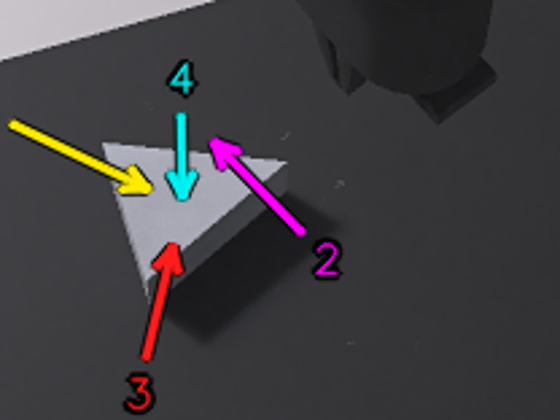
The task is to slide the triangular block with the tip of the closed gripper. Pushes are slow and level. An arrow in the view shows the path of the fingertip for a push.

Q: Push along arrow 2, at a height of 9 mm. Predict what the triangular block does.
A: It slides, and turns counterclockwise by about 50° (seen from above).
